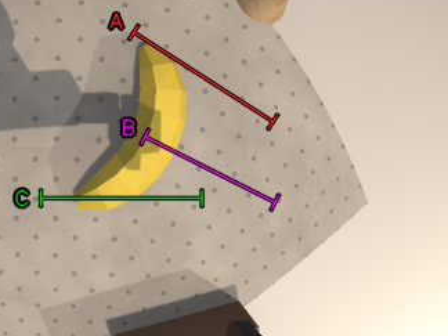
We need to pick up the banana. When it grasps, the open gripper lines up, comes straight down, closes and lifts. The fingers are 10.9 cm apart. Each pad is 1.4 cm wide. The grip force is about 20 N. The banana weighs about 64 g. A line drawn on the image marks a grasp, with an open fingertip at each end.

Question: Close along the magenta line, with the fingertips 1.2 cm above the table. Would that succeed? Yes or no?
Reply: No
